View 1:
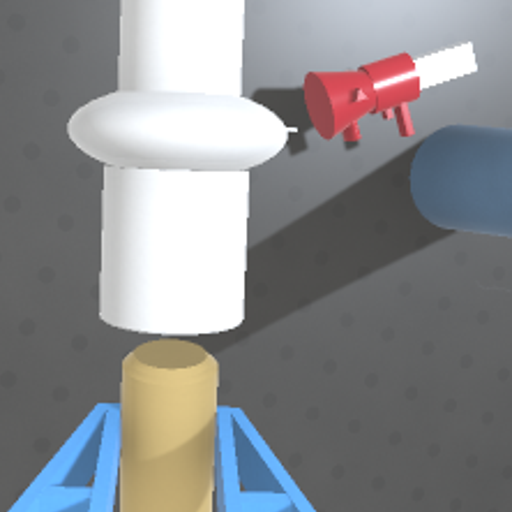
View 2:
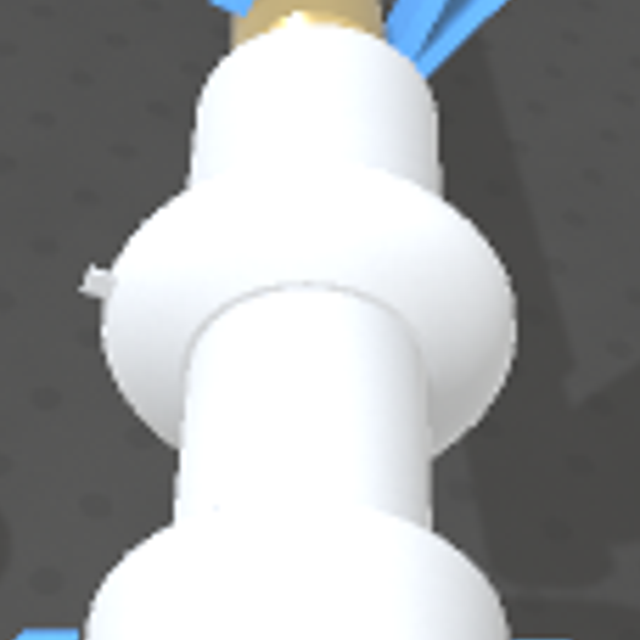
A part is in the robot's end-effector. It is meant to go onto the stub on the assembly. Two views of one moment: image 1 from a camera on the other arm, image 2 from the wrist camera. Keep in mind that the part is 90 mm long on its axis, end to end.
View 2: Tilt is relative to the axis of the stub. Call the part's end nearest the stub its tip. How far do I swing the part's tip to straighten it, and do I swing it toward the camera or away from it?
7°, away from the camera
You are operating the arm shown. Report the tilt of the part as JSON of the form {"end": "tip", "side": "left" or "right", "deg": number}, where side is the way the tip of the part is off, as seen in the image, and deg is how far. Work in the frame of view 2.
{"end": "tip", "side": "right", "deg": 4}
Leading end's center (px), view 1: (171, 317)
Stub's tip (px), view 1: (170, 353)
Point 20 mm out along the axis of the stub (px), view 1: (174, 234)
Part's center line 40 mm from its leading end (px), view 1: (180, 66)
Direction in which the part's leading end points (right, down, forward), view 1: [-0.04, 1.00, 0.08]
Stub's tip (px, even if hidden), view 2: (314, 93)
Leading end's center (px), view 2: (317, 123)
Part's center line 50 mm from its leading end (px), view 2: (303, 513)
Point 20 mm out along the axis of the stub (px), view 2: (324, 197)
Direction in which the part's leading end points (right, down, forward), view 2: [-0.01, -0.59, 0.80]
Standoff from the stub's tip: 6.2 mm
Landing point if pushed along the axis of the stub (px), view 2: (314, 93)
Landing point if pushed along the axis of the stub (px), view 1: (170, 353)
